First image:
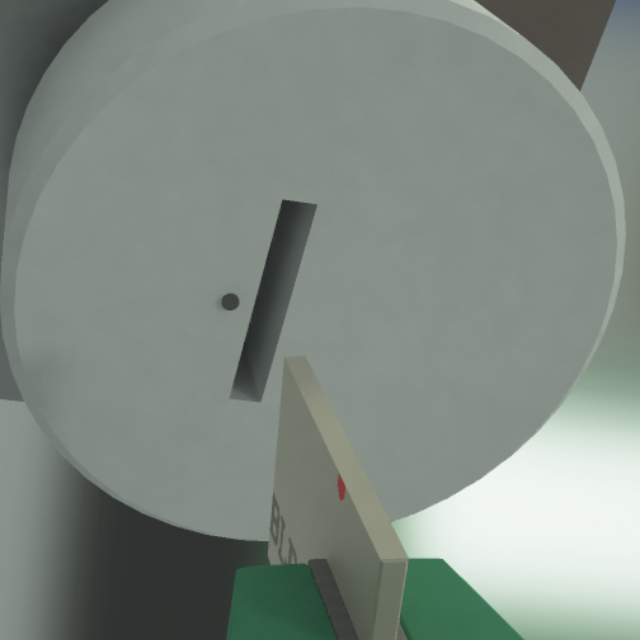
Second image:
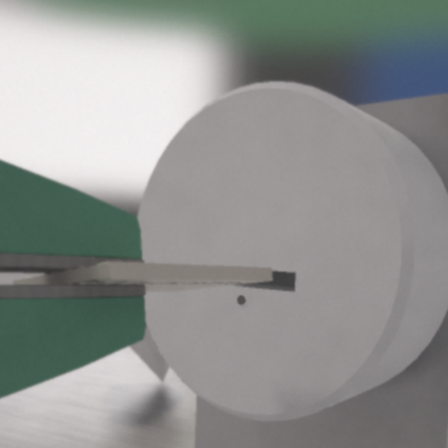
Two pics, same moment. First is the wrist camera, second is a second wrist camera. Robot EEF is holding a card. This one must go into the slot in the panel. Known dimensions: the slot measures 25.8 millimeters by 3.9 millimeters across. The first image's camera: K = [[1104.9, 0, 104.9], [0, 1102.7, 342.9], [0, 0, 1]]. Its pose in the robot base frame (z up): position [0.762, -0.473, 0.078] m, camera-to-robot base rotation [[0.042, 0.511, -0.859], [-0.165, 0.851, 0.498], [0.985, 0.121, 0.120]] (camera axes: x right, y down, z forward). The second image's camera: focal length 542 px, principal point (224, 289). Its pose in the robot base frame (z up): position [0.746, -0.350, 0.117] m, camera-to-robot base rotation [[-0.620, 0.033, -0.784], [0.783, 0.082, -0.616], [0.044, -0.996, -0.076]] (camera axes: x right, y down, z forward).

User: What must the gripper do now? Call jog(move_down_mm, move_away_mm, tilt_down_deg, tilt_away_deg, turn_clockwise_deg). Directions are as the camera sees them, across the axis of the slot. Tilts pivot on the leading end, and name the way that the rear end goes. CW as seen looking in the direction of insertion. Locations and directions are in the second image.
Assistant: jog(-0.4, 8.0, 2, -4, 9)

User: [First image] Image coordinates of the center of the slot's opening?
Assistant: (271, 306)

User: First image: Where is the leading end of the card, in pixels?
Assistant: (285, 459)

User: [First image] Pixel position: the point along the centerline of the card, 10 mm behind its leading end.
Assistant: (308, 516)

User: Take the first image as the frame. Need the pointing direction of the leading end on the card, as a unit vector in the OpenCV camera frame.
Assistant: [-0.07, -0.45, 0.89]

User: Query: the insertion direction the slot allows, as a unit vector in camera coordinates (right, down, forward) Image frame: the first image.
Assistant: [-0.04, -0.51, 0.86]

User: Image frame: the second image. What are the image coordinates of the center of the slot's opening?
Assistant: (242, 277)

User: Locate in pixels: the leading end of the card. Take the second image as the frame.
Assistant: (218, 280)

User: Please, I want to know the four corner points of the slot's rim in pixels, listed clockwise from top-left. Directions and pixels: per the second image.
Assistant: (197, 265), (295, 272), (294, 292), (196, 282)

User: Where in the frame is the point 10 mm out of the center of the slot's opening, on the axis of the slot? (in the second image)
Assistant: (212, 278)

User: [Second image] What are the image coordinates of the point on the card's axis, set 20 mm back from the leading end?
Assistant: (127, 279)

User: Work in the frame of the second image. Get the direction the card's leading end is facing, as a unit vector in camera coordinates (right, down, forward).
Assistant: [0.67, -0.01, 0.74]

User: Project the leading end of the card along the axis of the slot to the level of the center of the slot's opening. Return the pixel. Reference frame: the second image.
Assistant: (274, 279)

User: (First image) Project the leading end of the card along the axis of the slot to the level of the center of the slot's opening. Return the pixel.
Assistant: (257, 366)
